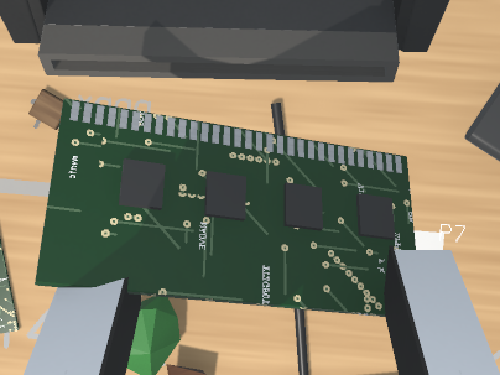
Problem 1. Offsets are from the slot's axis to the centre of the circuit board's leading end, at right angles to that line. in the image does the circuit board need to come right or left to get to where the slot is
left
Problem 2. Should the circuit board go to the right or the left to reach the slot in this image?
The left
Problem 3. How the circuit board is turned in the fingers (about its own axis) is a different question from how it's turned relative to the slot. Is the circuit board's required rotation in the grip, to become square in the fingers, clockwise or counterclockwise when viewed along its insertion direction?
Counterclockwise
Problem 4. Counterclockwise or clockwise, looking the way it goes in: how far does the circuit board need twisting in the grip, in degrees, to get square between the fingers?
counterclockwise, 18 degrees
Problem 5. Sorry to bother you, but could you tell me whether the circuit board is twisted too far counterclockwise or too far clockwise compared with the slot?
Clockwise
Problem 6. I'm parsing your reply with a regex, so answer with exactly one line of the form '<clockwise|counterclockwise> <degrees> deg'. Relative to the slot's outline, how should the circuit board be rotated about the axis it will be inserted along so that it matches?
counterclockwise 18 deg
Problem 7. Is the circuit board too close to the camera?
Yes.
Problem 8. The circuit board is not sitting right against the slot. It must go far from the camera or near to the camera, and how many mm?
Far from the camera, by 6 mm.
